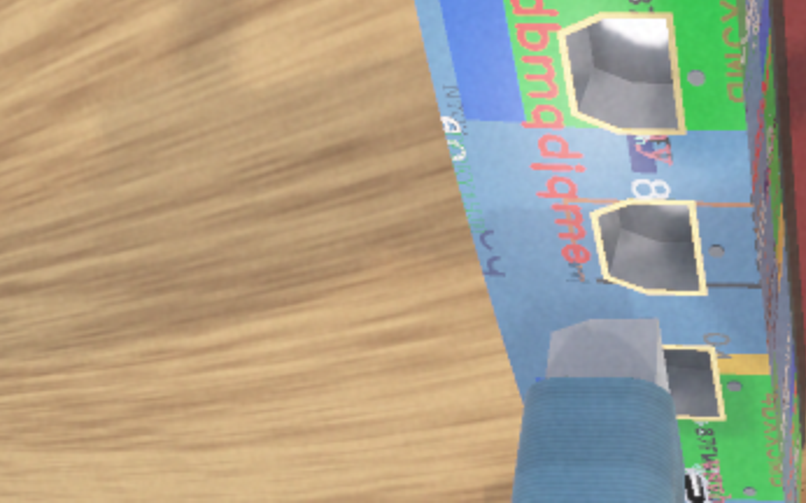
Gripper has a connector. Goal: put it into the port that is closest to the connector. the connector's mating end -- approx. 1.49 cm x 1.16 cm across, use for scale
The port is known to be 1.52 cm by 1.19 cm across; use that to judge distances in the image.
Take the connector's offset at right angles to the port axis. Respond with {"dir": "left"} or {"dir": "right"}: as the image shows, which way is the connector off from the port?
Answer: {"dir": "left"}

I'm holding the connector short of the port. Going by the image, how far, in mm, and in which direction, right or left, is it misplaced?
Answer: 1.3 mm, left

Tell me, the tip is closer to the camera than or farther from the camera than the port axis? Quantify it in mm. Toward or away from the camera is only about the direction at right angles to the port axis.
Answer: Closer, 4.8 mm

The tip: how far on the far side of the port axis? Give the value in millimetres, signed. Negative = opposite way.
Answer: -4.8

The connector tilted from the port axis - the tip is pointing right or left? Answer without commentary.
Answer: Left

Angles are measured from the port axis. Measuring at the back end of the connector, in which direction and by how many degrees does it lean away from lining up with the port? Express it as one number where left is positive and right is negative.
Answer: -6°

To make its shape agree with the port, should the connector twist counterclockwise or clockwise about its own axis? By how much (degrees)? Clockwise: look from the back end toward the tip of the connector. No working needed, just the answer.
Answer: Counterclockwise, 2 deg
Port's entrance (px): (648, 248)
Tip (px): (611, 361)
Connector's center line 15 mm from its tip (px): (604, 472)

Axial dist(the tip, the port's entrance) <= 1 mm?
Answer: No
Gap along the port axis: 24.2 mm
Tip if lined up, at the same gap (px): (617, 390)
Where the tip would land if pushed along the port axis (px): (644, 219)
